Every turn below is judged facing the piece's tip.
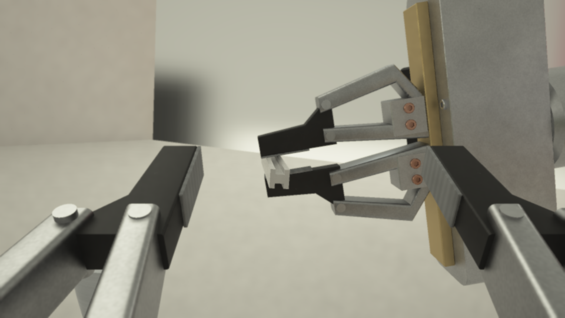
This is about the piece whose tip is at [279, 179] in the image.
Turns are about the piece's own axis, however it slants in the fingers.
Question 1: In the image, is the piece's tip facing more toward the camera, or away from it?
toward
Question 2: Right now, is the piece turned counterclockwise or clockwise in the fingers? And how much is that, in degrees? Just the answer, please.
13° clockwise
